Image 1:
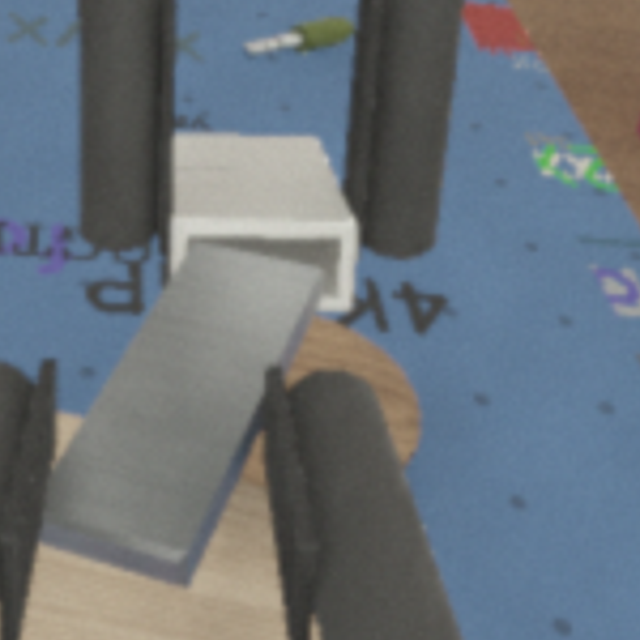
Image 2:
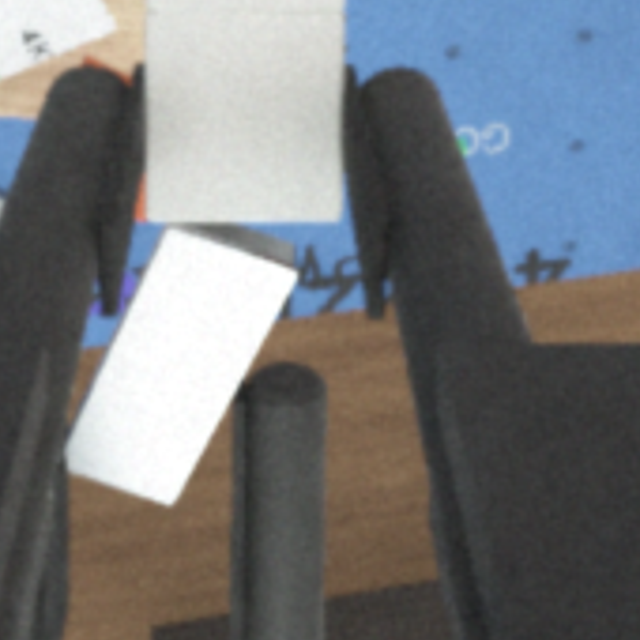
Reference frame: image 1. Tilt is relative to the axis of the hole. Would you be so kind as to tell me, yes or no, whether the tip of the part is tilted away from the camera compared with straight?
No

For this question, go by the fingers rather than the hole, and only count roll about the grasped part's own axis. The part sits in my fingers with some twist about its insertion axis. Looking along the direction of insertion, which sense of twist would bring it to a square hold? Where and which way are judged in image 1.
Clockwise

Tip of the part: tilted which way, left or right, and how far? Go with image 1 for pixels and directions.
25° to the right

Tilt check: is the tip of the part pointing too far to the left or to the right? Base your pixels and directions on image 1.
right

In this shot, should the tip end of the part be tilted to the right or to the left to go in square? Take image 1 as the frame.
It should be tilted to the left.

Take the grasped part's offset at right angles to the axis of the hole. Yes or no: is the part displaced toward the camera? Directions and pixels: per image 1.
Yes
